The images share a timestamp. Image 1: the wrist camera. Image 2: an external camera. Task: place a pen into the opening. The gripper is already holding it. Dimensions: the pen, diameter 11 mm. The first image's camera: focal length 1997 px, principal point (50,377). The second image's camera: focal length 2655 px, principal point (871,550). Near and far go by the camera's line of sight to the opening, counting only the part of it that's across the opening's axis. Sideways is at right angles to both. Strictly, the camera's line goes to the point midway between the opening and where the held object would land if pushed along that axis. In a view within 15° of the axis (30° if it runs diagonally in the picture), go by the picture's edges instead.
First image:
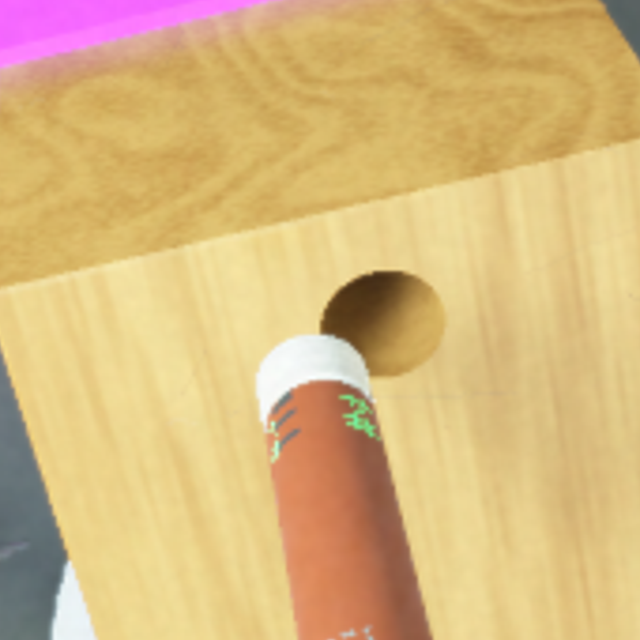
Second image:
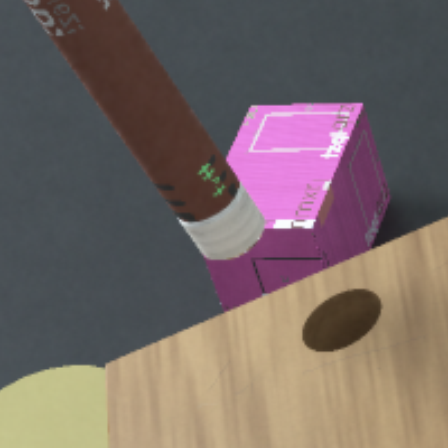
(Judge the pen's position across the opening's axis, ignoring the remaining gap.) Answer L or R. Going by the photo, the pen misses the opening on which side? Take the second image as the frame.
L

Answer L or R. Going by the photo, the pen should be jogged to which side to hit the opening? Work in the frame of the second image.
R

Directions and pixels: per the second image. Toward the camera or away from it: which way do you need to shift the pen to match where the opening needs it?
Toward

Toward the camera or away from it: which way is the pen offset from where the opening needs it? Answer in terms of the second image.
Away
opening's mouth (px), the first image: (382,325)
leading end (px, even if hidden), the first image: (310,376)
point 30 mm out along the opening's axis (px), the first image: (427,481)
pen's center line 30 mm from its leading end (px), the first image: (347,558)
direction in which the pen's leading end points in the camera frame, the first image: [0.00, -0.53, 0.85]
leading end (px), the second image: (236,239)
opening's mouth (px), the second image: (341,320)
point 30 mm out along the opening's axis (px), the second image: (250,180)
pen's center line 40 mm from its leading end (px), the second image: (100,42)
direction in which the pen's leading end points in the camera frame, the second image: [0.32, 0.62, 0.72]
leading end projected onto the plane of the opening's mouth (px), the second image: (288,316)
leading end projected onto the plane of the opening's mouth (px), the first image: (292,293)
